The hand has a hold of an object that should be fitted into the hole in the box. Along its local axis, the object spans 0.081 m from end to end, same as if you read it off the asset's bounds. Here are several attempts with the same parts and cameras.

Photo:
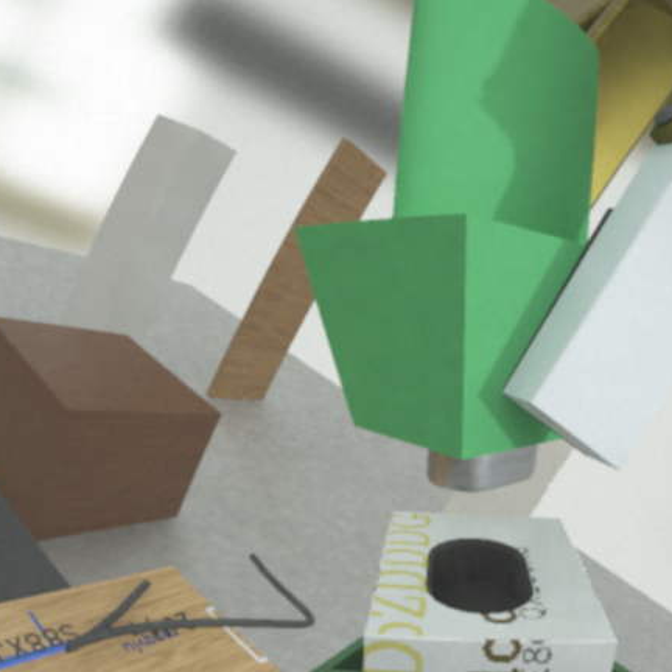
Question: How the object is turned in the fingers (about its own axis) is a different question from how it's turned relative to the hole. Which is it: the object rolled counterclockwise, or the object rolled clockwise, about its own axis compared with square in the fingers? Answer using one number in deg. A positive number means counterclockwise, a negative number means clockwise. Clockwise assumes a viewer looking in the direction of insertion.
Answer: 21

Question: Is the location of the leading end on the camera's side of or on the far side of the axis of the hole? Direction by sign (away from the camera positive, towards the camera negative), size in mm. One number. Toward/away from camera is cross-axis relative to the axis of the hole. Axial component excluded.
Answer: 9.4

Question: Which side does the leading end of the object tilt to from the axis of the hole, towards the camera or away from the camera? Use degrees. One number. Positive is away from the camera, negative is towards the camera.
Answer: -1

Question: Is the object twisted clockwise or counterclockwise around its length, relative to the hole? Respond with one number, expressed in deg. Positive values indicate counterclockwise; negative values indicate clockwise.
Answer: -43

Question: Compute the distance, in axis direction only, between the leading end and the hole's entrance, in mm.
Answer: 13.6 mm

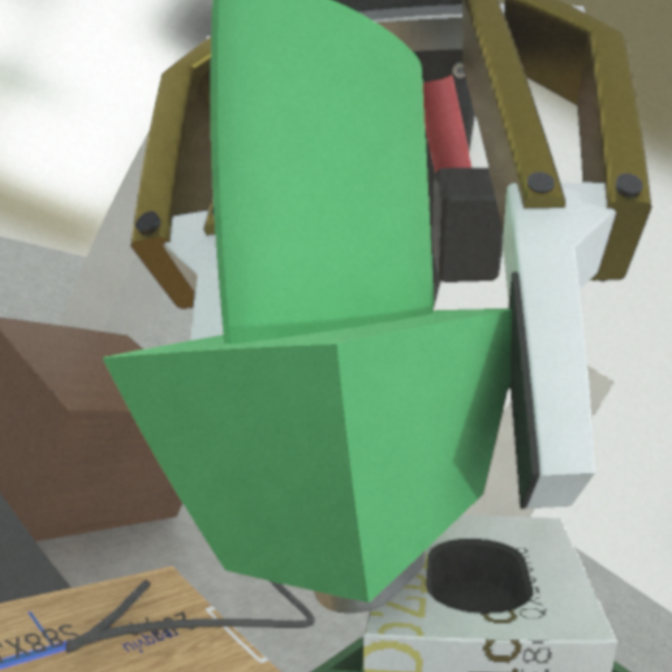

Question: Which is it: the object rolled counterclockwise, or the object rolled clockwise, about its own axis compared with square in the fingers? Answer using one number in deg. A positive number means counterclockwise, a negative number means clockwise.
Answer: -23

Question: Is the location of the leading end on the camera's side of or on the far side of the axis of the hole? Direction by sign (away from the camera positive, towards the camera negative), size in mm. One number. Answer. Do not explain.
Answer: -6.1

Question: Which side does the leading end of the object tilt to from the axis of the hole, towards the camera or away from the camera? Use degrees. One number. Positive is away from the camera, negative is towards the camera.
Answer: 0

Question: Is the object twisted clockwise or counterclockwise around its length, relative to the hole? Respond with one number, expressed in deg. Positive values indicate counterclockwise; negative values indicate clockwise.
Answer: -23

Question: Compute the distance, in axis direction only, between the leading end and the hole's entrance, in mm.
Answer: 0.9 mm
